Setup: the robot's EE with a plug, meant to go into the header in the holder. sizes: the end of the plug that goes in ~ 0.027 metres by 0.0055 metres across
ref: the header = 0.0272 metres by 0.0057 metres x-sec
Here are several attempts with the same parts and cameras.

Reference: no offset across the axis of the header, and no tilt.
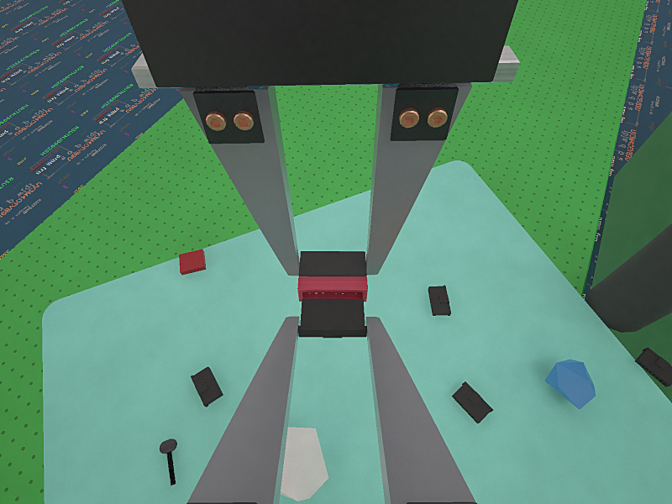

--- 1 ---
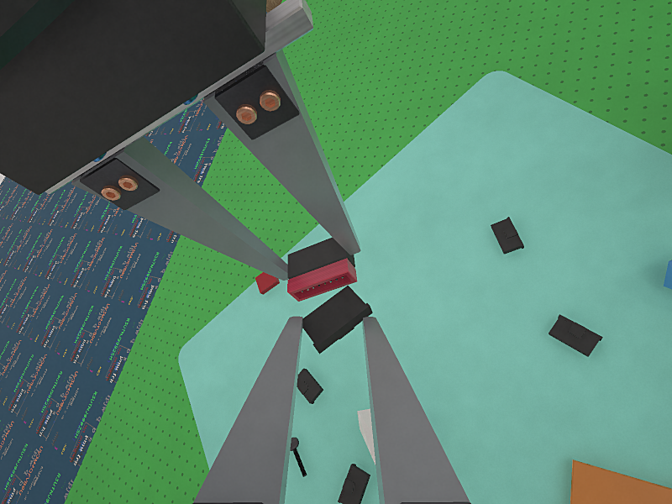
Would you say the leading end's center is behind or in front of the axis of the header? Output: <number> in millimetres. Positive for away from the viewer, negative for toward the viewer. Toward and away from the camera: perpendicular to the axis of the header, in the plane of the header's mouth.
1.8
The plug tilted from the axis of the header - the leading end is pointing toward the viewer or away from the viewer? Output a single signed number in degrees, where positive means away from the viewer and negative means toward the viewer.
11
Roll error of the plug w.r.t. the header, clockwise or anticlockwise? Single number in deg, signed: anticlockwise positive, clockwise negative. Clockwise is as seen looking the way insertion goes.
-12
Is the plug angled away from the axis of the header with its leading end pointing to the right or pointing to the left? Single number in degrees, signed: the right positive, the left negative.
-29
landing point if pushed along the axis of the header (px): (324,289)
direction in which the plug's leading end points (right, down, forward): [-0.54, -0.52, 0.66]

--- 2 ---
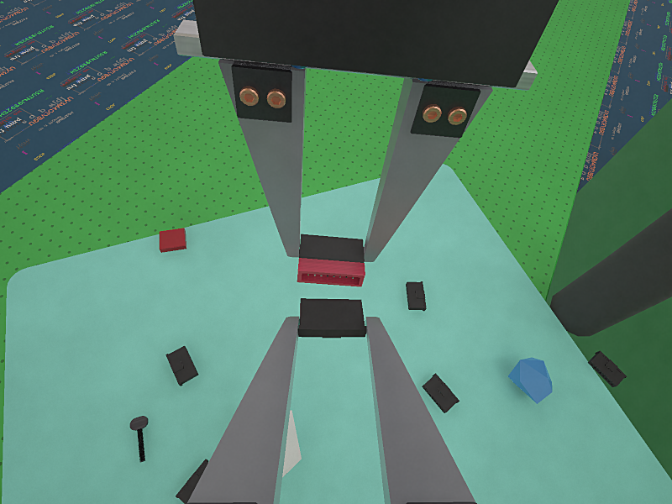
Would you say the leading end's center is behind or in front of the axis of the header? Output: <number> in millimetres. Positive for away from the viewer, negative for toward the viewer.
0.0
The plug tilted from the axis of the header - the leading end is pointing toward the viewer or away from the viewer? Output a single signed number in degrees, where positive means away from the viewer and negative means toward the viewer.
2
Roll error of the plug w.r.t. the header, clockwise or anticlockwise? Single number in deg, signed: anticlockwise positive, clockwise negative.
0
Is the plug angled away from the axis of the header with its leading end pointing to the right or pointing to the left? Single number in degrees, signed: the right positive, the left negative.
-4
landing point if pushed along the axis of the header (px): (330,279)
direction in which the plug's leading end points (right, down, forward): [-0.06, -0.73, 0.68]

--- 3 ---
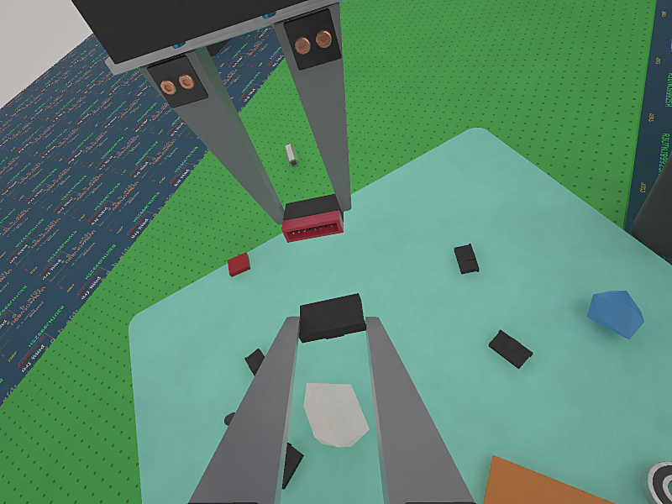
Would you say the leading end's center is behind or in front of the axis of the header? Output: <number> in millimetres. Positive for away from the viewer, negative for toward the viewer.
3.3
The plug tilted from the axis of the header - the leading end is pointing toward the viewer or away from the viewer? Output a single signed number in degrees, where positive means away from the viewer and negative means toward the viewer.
-1
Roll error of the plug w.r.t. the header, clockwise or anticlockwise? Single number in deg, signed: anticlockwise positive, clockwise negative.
1
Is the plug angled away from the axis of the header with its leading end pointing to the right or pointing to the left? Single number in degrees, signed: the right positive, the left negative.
-4
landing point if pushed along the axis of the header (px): (332,237)
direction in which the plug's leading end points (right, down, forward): [-0.06, -0.71, 0.70]

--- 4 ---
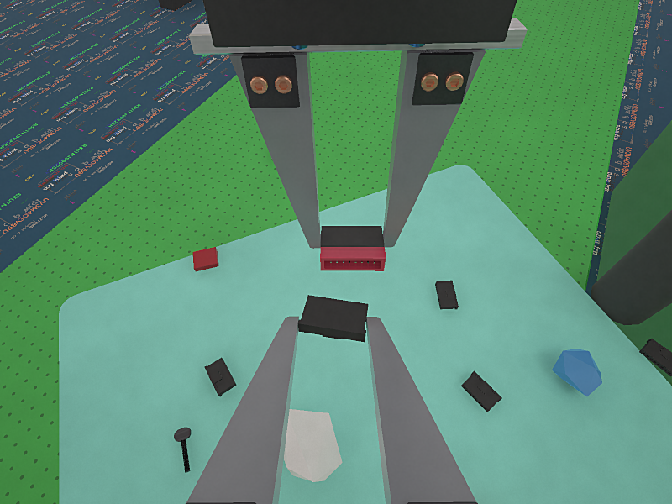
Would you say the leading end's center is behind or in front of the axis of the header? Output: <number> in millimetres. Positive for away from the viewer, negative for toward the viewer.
2.3
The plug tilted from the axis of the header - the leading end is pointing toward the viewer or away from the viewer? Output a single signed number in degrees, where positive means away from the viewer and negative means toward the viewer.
0
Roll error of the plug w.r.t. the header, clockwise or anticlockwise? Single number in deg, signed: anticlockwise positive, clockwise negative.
0
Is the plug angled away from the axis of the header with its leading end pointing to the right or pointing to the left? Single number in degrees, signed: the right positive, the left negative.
10
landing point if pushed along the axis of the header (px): (337,268)
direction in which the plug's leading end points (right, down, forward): [0.18, -0.69, 0.70]

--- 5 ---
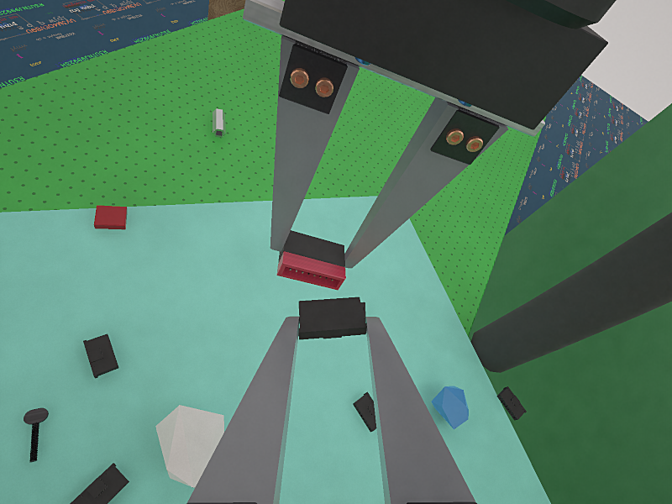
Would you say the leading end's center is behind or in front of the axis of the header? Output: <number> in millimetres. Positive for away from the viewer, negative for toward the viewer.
0.1
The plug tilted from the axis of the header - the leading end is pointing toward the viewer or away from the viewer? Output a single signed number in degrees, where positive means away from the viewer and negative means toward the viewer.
-2
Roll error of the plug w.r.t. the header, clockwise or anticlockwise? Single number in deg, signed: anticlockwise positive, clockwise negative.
19
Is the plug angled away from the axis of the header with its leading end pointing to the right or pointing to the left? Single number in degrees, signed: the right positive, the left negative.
-6
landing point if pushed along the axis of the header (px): (328,277)
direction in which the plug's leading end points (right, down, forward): [-0.12, -0.74, 0.67]

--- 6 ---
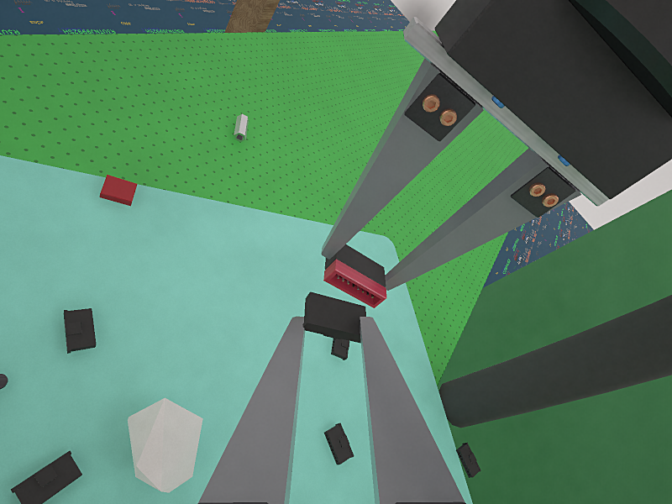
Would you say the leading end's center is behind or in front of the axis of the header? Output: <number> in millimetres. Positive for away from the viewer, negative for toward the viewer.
-5.3
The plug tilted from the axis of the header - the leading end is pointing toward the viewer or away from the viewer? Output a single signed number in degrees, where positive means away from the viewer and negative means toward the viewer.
-8
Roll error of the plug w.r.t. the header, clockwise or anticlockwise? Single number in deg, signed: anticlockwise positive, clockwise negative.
11
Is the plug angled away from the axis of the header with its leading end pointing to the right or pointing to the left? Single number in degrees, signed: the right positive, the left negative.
-2
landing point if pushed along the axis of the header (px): (337,281)
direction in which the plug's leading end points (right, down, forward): [0.00, -0.74, 0.67]
